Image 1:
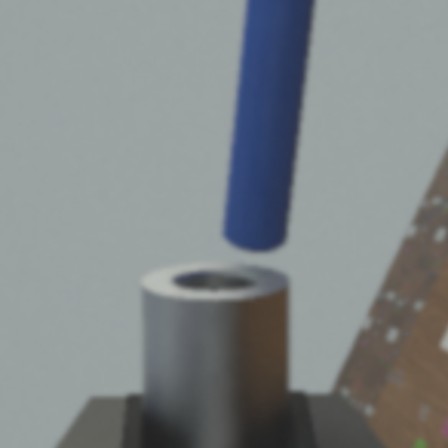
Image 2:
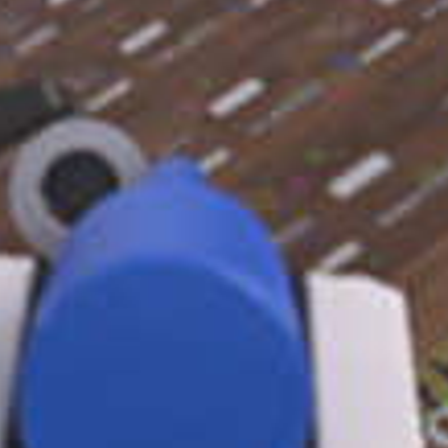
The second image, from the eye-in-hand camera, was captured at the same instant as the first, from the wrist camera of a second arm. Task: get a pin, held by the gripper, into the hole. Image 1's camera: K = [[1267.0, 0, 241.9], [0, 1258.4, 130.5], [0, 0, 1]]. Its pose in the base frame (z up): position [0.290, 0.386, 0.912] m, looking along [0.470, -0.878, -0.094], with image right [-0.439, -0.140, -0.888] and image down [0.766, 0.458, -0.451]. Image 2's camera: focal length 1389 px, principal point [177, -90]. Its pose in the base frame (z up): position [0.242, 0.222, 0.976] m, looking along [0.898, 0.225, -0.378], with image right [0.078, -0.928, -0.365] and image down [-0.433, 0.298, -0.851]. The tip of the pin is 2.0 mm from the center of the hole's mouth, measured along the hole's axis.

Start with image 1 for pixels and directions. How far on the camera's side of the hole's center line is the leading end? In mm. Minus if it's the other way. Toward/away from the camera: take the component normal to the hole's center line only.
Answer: -9.4
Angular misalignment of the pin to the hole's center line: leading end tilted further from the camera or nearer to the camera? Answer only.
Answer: further
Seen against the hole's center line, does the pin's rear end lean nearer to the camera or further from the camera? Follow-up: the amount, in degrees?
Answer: nearer, 9°
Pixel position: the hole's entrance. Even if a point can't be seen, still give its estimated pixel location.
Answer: [216, 280]
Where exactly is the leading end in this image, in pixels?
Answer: [253, 243]
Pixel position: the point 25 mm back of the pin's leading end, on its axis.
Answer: [277, 27]
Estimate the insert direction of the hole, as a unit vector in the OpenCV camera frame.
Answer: [0.00, 0.99, 0.13]
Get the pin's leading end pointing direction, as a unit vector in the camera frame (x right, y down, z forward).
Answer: [-0.10, 0.96, 0.28]
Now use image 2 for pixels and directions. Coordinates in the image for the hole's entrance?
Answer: [81, 191]
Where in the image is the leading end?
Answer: [174, 189]
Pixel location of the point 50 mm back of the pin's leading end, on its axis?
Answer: [166, 335]
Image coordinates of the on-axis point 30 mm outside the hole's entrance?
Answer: [86, 210]
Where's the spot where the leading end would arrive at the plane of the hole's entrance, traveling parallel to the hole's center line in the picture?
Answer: [173, 188]
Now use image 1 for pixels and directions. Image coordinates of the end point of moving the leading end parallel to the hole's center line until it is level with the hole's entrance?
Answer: [253, 259]
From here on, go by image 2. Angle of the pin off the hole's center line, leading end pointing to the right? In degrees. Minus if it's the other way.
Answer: 5
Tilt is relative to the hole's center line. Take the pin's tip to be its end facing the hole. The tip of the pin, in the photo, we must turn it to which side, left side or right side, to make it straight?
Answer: left
